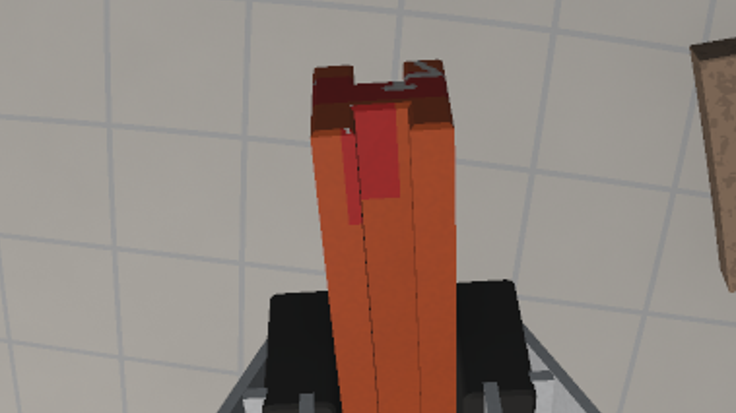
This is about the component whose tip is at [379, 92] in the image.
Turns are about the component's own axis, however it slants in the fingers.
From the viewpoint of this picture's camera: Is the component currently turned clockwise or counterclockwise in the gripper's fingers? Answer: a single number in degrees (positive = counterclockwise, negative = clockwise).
0.0
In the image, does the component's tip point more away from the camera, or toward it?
toward
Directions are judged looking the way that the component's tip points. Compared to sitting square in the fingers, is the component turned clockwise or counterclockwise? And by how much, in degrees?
0.0°
